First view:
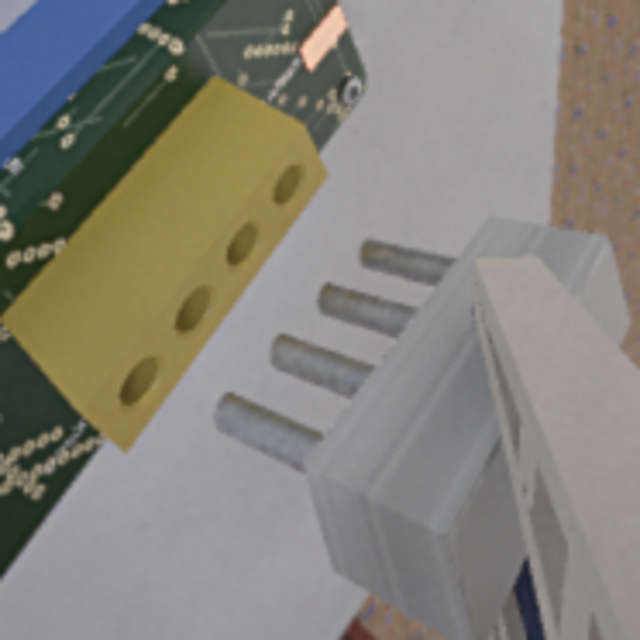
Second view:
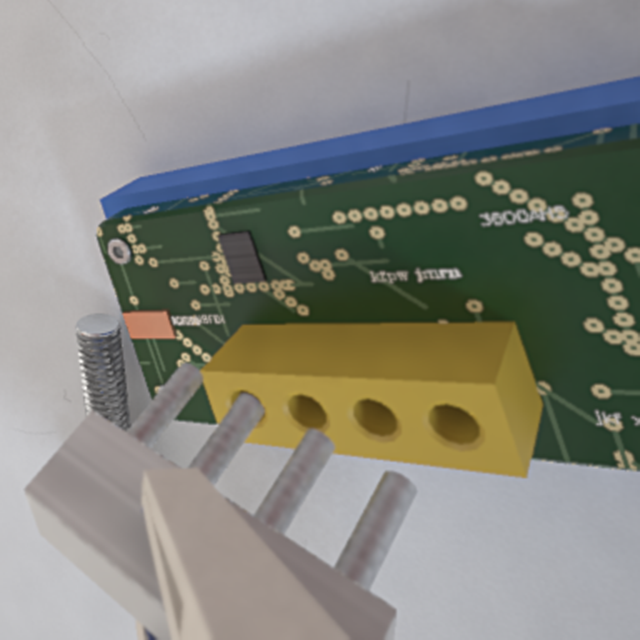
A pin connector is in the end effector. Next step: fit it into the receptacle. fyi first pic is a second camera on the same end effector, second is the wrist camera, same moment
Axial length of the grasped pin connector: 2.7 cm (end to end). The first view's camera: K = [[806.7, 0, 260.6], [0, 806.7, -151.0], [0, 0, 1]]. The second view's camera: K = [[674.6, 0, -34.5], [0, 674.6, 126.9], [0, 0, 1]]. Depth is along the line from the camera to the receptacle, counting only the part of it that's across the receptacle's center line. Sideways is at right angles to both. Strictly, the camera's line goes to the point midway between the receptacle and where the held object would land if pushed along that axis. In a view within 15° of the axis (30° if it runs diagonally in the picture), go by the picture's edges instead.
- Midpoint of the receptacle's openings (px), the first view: (221, 278)
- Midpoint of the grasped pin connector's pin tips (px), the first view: (304, 324)
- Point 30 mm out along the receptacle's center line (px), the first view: (473, 481)
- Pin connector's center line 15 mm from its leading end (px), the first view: (431, 367)
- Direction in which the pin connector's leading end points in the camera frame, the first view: [-0.73, 0.14, 0.67]
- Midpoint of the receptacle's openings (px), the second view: (338, 416)
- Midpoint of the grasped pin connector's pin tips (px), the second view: (284, 421)
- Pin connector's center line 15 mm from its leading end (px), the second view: (217, 523)
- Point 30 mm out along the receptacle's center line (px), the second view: (236, 587)
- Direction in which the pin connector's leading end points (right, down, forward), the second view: [0.71, -0.50, 0.50]
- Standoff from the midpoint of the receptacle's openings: 8.5 mm
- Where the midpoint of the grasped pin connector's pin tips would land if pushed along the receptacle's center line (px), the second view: (310, 385)
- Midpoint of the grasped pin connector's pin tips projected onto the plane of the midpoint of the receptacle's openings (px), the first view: (246, 279)

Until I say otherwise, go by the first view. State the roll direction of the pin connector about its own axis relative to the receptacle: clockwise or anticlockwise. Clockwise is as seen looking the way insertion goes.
Clockwise

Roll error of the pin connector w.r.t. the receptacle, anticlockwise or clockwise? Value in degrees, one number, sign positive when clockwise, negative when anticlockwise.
24.1

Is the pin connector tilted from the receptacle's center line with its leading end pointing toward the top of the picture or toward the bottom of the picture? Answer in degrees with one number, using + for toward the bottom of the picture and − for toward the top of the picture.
14.0

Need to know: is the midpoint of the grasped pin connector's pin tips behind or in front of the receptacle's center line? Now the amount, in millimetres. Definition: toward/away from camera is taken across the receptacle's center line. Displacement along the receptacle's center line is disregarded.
4.2 mm behind
